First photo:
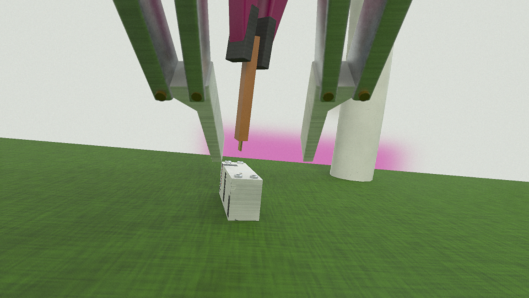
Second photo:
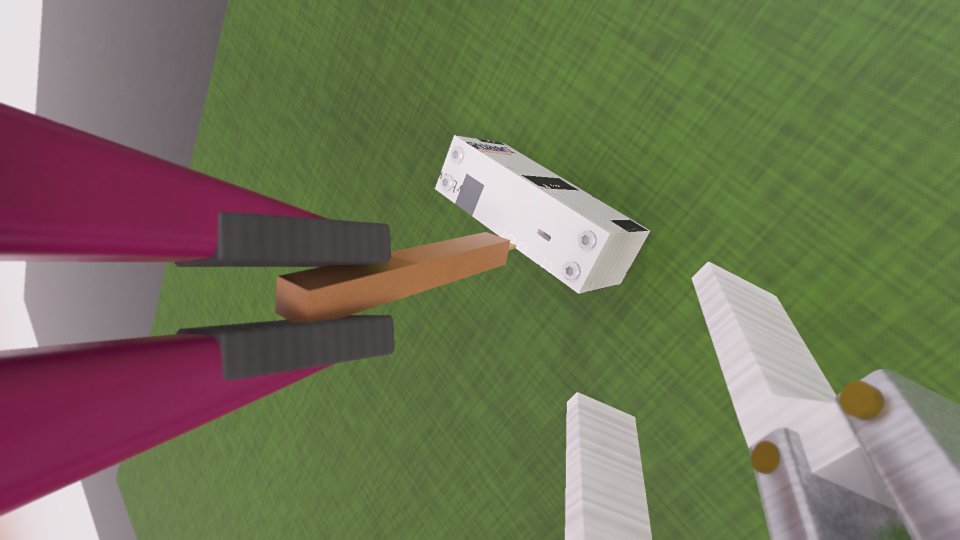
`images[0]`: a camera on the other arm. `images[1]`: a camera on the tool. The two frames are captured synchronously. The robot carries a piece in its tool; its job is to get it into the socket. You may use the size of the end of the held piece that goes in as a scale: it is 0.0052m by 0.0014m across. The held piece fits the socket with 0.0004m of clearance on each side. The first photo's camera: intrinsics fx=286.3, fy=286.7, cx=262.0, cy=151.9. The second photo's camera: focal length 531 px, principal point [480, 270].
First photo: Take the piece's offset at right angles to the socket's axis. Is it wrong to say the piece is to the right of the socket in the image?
Yes
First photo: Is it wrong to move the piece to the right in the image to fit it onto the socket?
No
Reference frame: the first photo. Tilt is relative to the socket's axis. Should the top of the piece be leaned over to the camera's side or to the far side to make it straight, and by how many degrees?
To the far side, 9 degrees.
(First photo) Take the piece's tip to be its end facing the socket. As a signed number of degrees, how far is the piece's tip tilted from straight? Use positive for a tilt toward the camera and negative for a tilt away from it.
-9°
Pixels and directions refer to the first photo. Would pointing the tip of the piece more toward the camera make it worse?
No
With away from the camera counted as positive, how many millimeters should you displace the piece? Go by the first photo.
0.8 mm
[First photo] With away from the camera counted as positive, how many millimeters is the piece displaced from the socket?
-0.8 mm
